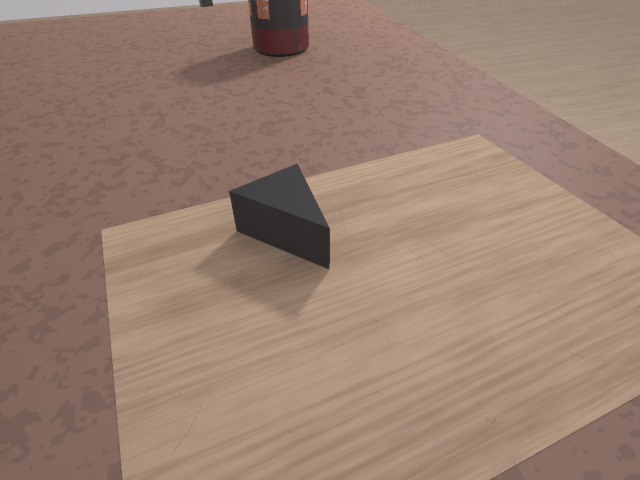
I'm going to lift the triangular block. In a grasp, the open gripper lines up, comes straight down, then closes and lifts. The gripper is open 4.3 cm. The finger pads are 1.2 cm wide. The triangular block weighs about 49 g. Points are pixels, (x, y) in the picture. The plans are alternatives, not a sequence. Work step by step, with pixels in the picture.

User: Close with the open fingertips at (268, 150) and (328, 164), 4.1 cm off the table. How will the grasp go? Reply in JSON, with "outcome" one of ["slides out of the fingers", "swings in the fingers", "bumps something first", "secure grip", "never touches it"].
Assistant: Way in: clear.
Between the pads: nothing. They close 0.9 cm short of it.
Answer: {"outcome": "never touches it"}

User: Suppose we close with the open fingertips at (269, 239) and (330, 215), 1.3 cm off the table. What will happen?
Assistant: Way in: clear.
The fingers overlap it by 1.9 cm from their tips.
Width at the pads: 2.7 cm
Once gripped, the pads press on it about 20° from head-on.
Weight: about 49 g
Center of mass: (285, 213), 1.4 cm horizontally from the middle of where it's gripped
The pads can hold that.
Answer: It's held firmly, and lifts cleanly.

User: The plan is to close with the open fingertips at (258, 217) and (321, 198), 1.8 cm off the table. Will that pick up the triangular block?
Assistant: Way in: a finger hits the triangular block at (256, 201).
Answer: No

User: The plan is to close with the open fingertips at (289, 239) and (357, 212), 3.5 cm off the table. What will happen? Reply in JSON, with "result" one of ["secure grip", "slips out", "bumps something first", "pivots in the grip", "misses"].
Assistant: Way in: clear.
Between the pads: nothing. They close 0.3 cm short of it.
Answer: {"result": "misses"}

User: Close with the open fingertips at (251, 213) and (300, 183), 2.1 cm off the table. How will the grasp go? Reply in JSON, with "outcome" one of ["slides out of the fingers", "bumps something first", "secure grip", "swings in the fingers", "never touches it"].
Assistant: Way in: a finger hits the triangular block at (245, 197).
Answer: {"outcome": "bumps something first"}
